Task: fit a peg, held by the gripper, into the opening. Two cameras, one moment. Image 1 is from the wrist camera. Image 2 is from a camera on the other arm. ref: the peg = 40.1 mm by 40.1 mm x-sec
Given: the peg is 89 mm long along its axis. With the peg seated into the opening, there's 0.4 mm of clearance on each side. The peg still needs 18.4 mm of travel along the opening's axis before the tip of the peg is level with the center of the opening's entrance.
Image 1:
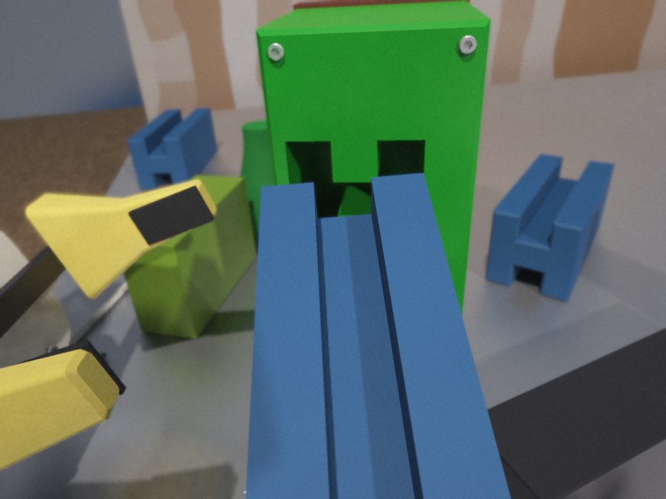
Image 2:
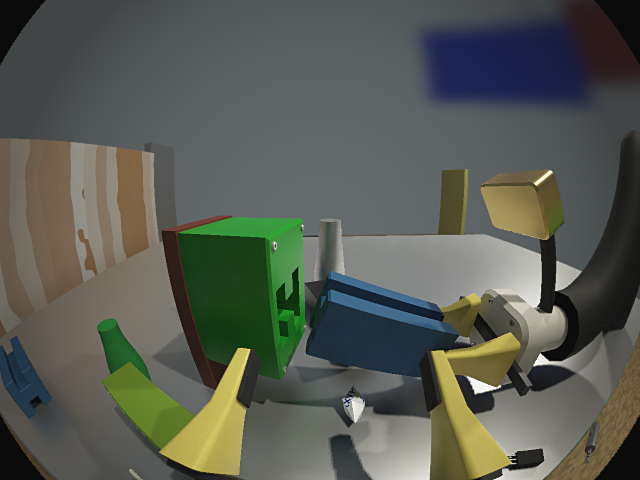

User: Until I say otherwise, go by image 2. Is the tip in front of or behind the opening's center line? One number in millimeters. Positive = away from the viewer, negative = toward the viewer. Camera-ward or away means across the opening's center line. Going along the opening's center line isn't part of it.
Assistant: -1
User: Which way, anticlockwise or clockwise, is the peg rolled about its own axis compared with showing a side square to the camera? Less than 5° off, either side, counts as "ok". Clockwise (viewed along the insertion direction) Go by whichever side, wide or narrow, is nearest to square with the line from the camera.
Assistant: Anticlockwise
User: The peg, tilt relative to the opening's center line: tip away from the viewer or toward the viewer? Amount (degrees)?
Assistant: Toward, 18.4°
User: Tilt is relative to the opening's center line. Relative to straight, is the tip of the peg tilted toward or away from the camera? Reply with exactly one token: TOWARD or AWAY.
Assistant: TOWARD
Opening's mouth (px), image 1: (355, 204)
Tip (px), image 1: (345, 231)
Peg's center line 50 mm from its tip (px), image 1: (362, 403)
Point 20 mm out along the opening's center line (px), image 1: (349, 235)
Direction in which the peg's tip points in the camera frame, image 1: [-0.06, -0.76, 0.65]
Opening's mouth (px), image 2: (290, 306)
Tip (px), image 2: (317, 310)
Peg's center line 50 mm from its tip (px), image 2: (388, 330)
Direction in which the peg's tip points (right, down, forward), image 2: [-0.94, -0.33, -0.04]
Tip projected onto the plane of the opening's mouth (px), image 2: (289, 306)
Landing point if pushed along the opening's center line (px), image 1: (351, 203)
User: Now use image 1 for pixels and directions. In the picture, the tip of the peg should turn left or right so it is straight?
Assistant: right
